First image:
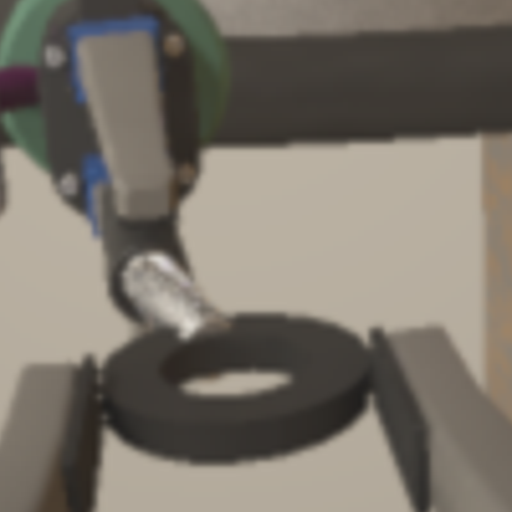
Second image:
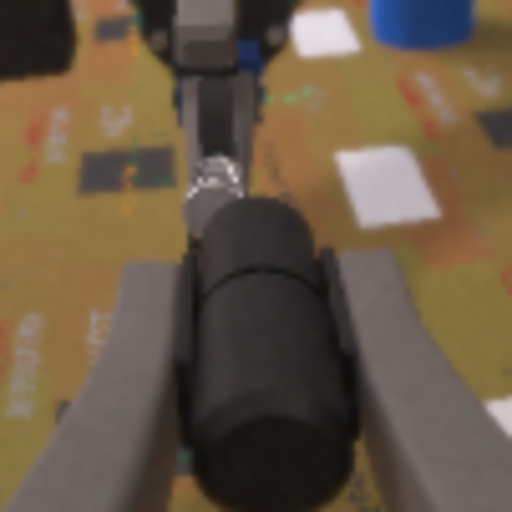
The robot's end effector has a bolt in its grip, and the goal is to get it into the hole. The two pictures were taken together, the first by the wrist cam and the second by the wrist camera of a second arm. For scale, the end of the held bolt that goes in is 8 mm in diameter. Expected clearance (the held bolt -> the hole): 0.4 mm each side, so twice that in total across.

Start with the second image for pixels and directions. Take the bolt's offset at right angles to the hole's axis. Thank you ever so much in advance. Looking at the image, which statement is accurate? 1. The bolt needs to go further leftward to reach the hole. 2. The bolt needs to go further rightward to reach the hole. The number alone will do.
2
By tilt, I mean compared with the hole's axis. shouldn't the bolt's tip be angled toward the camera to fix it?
no
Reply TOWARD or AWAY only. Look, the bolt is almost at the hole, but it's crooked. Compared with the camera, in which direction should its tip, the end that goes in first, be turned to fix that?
AWAY
